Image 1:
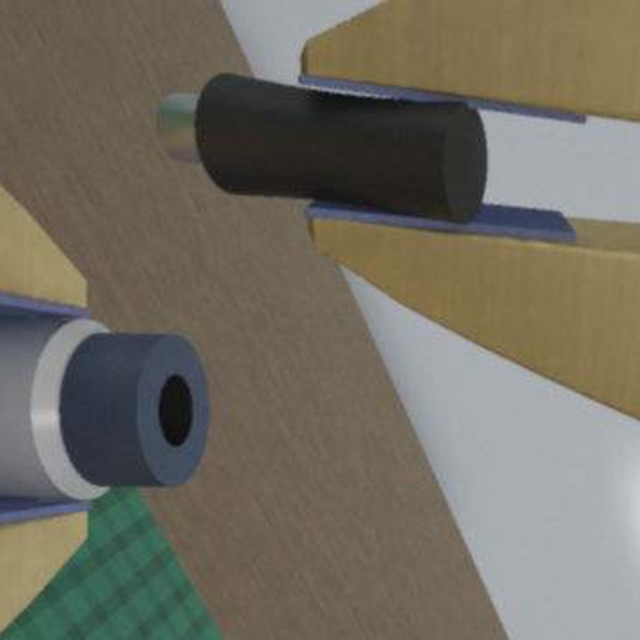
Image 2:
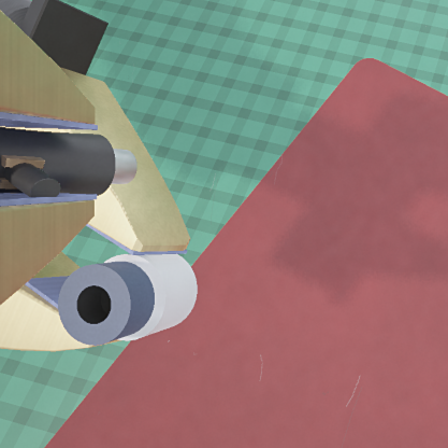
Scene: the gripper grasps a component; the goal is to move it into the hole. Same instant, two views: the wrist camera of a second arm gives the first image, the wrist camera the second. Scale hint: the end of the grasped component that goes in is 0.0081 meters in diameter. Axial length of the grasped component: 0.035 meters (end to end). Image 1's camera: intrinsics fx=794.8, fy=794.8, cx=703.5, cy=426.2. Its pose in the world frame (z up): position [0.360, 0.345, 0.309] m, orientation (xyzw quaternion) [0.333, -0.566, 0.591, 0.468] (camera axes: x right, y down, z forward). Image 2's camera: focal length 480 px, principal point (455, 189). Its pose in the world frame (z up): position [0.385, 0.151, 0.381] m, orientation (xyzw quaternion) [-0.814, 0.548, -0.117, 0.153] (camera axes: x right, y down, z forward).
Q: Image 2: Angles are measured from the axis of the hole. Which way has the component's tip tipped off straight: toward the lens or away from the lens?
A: Toward the lens, by 15°.

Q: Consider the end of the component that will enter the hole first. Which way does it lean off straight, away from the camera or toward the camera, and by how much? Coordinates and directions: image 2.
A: Toward the camera, 15°

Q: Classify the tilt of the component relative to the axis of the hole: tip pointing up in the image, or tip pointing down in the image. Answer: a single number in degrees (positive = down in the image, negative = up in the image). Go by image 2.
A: 0

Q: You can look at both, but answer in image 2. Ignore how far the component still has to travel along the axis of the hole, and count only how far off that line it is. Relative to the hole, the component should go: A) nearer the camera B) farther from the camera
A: B

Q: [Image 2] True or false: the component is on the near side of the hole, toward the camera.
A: True

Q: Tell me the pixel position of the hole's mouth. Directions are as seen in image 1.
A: (176, 410)

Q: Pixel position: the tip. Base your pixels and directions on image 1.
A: (180, 128)

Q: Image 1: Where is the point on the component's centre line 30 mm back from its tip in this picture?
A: (423, 159)

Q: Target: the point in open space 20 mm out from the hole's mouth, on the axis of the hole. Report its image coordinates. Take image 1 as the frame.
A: (346, 412)

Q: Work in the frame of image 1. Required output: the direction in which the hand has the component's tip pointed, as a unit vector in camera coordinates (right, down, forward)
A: [-0.99, -0.14, 0.05]

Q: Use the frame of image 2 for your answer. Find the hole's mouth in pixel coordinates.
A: (93, 304)

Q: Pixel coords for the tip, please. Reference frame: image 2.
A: (126, 166)

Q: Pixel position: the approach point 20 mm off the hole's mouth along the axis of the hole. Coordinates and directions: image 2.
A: (6, 325)

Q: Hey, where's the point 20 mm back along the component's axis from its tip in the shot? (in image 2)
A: (22, 161)

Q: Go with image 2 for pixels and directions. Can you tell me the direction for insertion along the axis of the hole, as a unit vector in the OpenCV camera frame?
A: [0.11, 0.04, 0.99]

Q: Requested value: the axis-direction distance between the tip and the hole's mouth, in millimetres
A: 2 mm

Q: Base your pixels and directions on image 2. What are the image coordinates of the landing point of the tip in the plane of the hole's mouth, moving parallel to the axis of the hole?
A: (134, 167)

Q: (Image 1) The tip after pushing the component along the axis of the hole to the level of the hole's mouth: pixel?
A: (157, 127)
